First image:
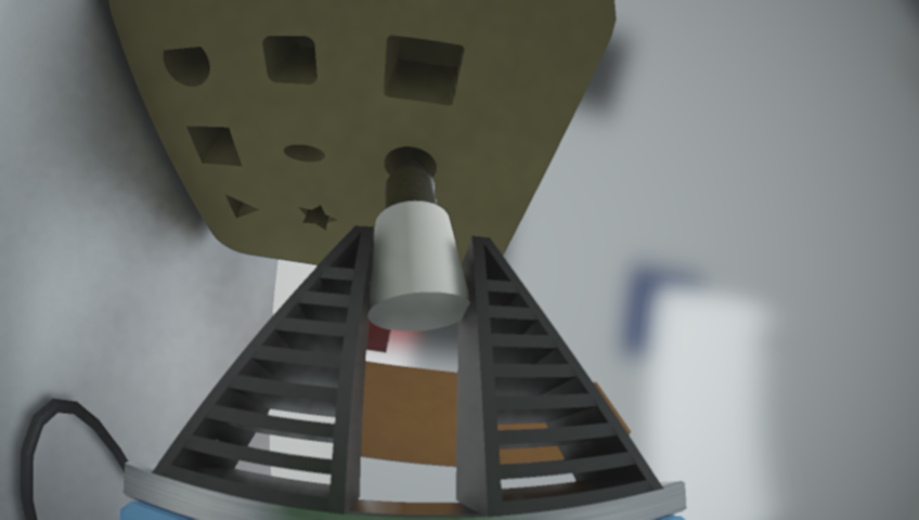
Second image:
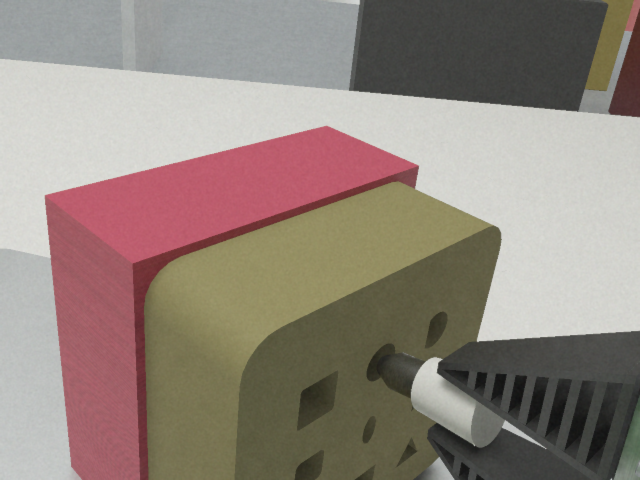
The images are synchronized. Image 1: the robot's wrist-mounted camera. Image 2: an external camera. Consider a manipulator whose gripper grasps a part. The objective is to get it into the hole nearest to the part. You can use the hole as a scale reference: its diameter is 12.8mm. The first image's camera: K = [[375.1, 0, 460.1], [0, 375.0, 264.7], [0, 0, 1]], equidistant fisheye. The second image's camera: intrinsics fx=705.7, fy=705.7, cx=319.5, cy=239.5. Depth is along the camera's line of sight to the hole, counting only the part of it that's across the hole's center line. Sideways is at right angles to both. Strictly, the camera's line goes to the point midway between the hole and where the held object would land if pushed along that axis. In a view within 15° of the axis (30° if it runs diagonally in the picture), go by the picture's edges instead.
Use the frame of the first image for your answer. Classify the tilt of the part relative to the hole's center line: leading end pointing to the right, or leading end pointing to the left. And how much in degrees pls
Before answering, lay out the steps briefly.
Leading end at (408, 168)
30 mm back along its center line: (417, 282)
If it were straight, that would be at (386, 279)
The difference has a component of 31.1 px to the right
At about 5.19 px/mm, that's 31.1 / 5.19 = 6.0 mm
Its rear end leans asin(6.0 / 30) = 12° that way, so its leading end points to the left
=> Left, 12°
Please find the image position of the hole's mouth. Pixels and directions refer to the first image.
(410, 166)
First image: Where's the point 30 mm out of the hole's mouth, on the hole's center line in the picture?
(388, 276)
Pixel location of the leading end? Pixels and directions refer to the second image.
(382, 364)
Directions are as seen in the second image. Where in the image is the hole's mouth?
(381, 362)
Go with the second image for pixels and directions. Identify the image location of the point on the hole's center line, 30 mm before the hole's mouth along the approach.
(464, 418)
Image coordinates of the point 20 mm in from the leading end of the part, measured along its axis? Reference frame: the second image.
(438, 388)
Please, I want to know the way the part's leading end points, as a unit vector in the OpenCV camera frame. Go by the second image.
[-0.71, -0.22, 0.67]
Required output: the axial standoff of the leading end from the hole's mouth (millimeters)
0.7 mm
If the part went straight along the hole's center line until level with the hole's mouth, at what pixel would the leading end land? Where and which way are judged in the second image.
(381, 363)
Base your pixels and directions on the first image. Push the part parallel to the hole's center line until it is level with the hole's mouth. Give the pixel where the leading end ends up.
(408, 166)
